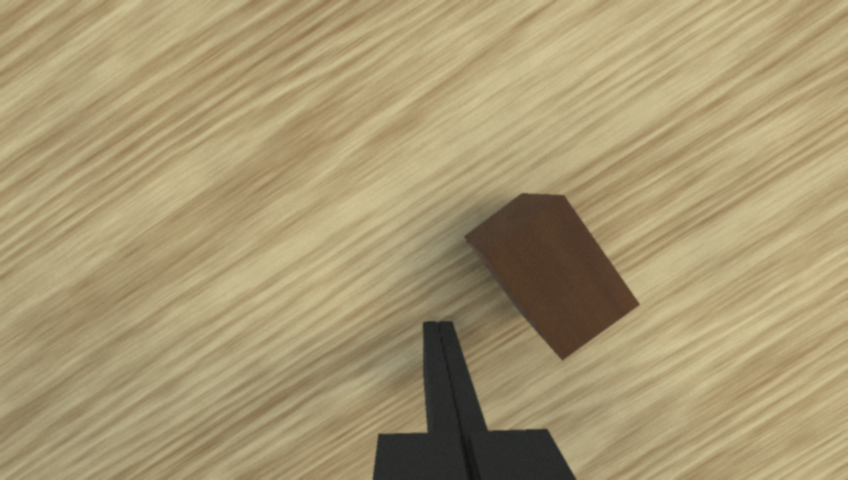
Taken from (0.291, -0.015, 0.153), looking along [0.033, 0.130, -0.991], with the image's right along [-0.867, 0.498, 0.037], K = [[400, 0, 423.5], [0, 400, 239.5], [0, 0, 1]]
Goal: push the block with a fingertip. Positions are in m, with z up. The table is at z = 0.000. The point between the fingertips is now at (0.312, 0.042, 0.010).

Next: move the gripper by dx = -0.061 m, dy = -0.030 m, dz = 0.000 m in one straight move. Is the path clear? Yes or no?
No
